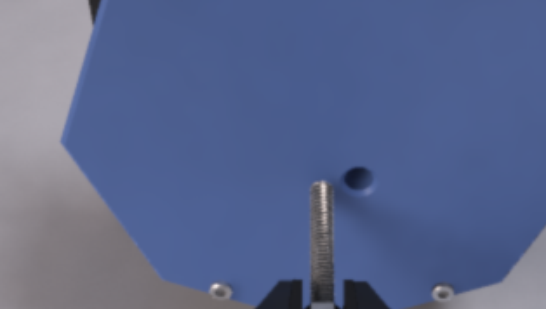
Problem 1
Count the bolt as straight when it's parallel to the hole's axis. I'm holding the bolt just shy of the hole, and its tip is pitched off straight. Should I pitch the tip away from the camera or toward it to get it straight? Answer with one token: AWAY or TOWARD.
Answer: AWAY
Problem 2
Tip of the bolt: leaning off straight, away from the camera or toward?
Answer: Toward
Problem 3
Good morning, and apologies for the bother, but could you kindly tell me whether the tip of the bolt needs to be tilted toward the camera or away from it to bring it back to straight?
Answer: Away
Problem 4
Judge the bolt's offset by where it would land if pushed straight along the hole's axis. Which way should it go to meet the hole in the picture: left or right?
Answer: Right
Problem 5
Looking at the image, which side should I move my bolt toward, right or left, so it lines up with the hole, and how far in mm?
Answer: Right, 8 mm
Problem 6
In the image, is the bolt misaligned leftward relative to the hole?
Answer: Yes
